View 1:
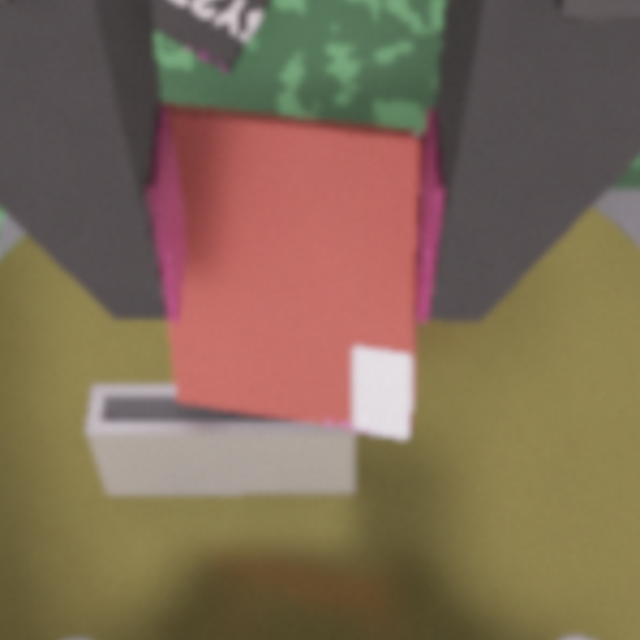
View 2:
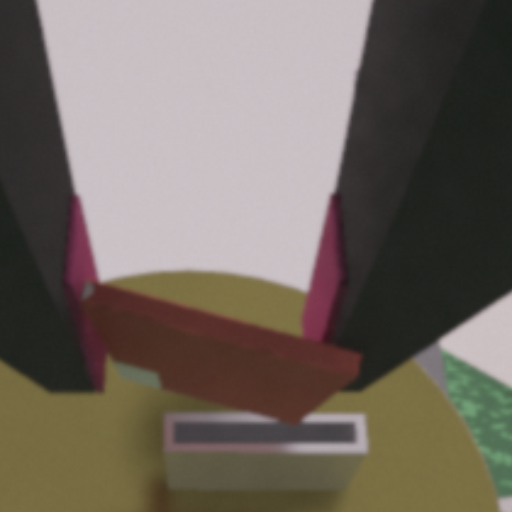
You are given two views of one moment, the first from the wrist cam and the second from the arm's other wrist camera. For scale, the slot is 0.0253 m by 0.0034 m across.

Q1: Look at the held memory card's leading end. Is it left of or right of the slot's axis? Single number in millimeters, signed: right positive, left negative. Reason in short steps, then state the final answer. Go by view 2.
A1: Leading end at (210, 394), slot at (265, 432)
Gap along the axis ≈ 4.3 mm
Pushed straight in, it lands at (210, 410)
Its miss has a component of 56.9 px left
Scale that way ≈ 7.22 px/mm
Offset = 56.9 / 7.22 = 7.9 mm
Final answer: -7.9
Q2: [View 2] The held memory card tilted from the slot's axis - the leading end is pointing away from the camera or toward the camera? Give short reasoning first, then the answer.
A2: Leading end at (210, 394)
30 mm back along its center line: (220, 333)
If it were straight, that would be at (217, 222)
The difference has a component of 95.9 px toward the camera
At about 9.29 px/mm, that's 95.9 / 9.29 = 10.3 mm
Its tail end leans asin(10.3 / 30) = 20° that way, so its leading end points away from the camera
Final answer: Away
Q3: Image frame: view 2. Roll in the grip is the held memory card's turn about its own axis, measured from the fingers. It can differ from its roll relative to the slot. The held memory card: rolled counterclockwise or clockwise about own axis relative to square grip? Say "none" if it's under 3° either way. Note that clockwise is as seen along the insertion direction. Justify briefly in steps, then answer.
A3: Across its leading end, its midline runs from (124, 371) to (297, 418)
Square in the fingers, that would run from (120, 394) to (301, 394)
So it's rolled about 15° clockwise
Final answer: Clockwise
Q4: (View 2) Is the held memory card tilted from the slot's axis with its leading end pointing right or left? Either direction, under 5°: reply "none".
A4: none
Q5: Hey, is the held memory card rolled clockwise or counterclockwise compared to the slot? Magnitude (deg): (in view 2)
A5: 15° clockwise
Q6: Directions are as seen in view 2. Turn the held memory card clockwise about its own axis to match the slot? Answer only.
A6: No
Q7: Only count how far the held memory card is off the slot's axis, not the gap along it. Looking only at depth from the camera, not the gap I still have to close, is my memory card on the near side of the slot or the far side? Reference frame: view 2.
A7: It's on the far side.
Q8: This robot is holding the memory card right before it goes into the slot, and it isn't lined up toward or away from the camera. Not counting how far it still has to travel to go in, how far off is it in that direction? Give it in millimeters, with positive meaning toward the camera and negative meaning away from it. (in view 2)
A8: -2.4 mm
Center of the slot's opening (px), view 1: (223, 408)
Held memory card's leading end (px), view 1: (293, 414)
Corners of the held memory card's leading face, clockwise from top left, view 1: (184, 390), (412, 426), (408, 439), (176, 402)
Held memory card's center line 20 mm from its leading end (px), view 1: (287, 241)
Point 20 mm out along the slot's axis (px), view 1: (206, 293)
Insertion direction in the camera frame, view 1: [-0.03, 0.59, 0.81]
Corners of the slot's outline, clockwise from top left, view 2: (173, 421), (355, 422), (357, 444), (173, 443)
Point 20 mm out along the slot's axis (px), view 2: (283, 348)
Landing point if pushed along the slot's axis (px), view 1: (294, 435)
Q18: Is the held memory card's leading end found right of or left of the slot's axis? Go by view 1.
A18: Right
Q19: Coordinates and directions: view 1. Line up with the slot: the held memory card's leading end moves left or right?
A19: Left
